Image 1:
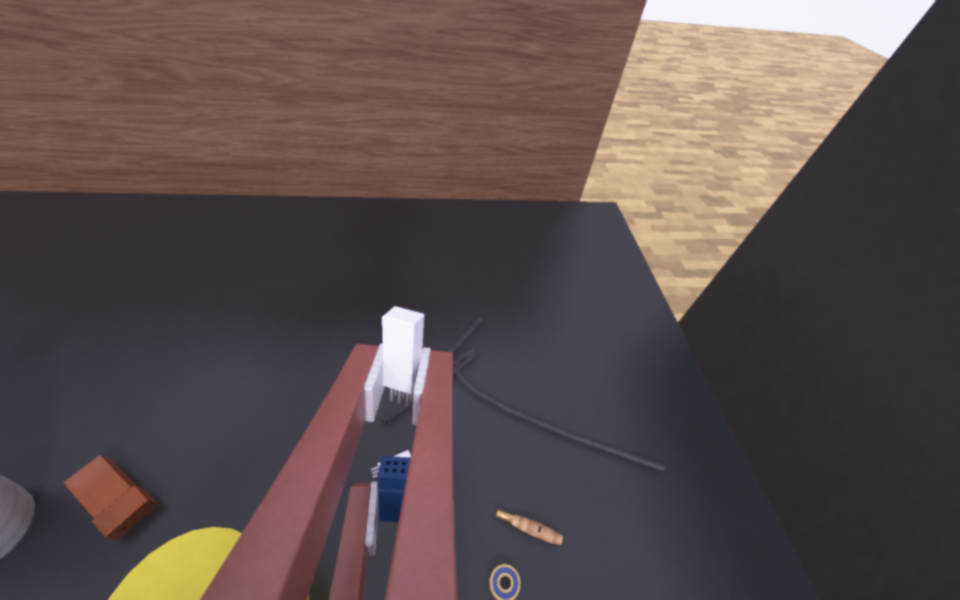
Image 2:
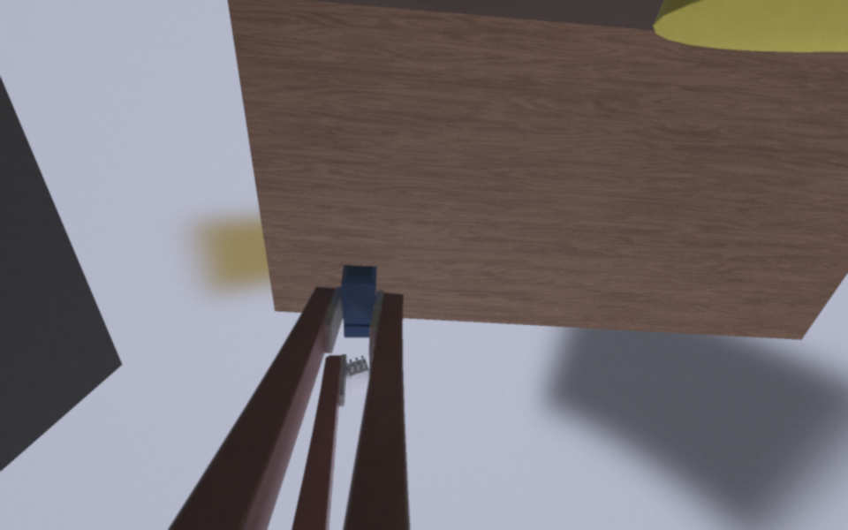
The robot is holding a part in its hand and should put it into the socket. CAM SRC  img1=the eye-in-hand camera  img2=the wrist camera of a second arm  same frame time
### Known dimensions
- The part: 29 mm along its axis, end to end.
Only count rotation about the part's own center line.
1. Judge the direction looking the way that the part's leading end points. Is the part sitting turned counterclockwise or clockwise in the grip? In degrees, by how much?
Clockwise, 18 degrees
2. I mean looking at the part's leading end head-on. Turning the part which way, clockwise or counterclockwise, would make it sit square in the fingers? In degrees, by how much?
Clockwise, 18 degrees
